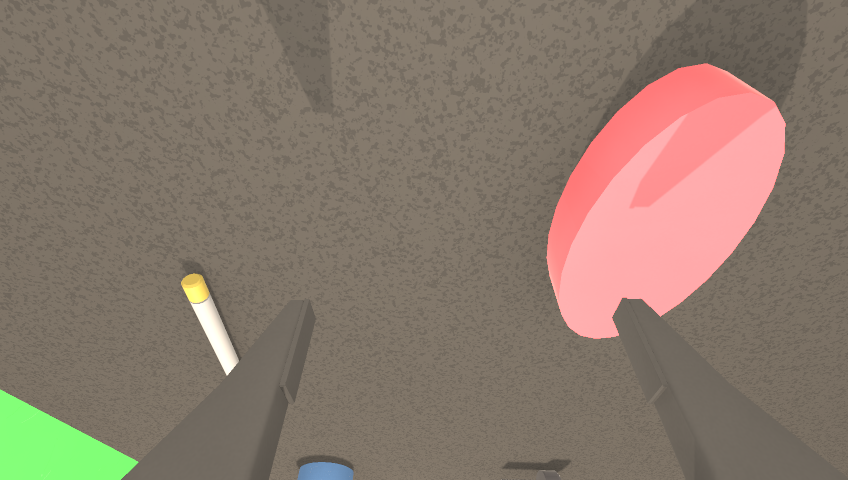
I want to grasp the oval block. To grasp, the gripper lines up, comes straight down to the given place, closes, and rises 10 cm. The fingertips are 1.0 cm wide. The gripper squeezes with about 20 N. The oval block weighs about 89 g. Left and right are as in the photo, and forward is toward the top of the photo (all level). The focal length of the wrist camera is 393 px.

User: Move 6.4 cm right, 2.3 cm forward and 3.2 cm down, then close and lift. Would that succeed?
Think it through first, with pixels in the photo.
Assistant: Open fingertips: (517, 187) and (805, 184)
Their height above the table: 1.2 cm
Way in: clear.
The fingers overlap it by 0.9 cm from their tips.
Width at the pads: 5.2 cm
Once gripped, the pads press on it about 10° from head-on.
Weight: about 89 g
Center of mass: (639, 228), 2.0 cm horizontally from the middle of where it's gripped
The pads can hold that.
Answer: Yes

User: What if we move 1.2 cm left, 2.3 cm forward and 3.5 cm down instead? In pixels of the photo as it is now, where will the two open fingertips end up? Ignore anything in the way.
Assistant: (287, 178) and (565, 176)

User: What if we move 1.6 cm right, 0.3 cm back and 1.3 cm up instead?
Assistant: (359, 350) and (683, 349)
